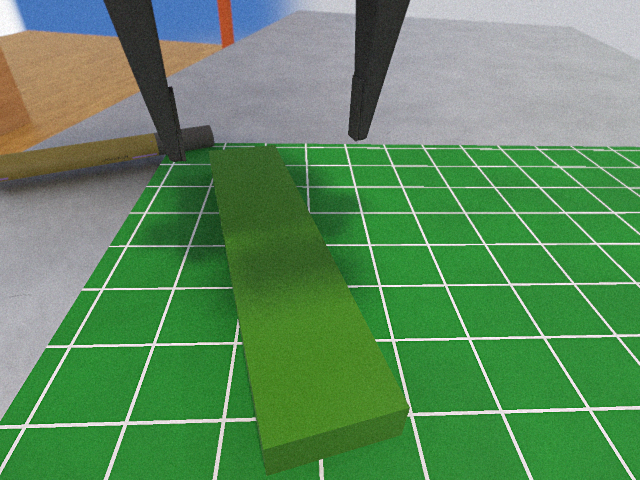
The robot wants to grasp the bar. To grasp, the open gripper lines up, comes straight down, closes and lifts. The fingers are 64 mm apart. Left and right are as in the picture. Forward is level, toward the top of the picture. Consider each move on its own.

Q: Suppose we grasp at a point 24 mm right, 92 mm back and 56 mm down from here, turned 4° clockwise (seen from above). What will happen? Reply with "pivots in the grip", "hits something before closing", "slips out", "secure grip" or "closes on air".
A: closes on air

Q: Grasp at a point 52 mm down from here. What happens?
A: It's held firmly, and lifts cleanly.

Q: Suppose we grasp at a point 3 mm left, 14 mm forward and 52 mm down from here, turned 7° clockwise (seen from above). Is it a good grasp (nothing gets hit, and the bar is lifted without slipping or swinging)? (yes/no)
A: yes

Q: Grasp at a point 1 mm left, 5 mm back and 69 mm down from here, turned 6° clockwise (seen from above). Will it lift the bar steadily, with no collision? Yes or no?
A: No

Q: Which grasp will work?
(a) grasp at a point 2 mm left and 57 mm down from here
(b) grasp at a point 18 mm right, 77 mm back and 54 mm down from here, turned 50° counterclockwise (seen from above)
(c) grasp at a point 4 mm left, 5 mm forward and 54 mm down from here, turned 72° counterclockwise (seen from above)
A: (a)

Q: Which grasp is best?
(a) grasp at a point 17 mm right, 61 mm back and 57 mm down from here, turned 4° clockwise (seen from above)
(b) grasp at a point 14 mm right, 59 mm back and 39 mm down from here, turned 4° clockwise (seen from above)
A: (a)
